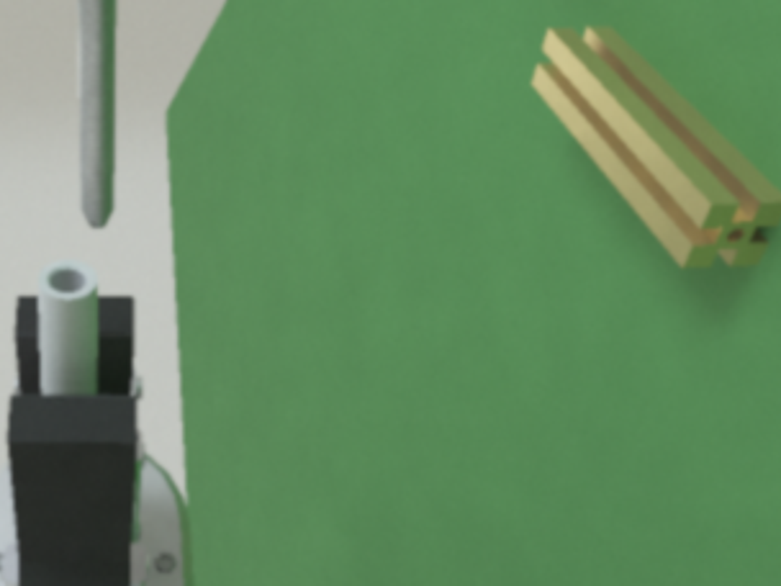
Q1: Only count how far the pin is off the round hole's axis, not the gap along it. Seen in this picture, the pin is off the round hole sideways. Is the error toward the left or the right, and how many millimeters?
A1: Toward the right, 4.2 mm
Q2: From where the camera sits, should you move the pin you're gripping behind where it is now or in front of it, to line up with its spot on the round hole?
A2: In front
